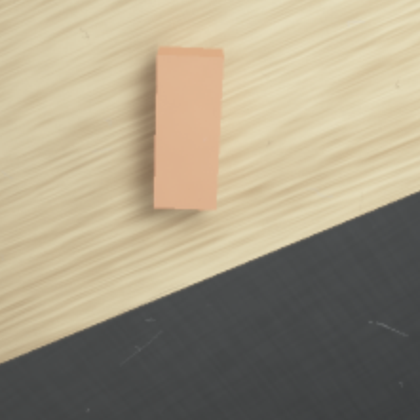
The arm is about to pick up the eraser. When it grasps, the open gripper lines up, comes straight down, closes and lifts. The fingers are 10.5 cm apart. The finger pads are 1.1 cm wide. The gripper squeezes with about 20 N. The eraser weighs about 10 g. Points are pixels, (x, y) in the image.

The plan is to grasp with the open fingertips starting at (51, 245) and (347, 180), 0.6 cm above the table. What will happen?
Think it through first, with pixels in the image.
Way in: clear.
The fingers overlap it by 0.5 cm from their tips.
They only catch its edge, so the first finger pushes it aside.
Answer: A finger catches its edge, and pushes it aside.
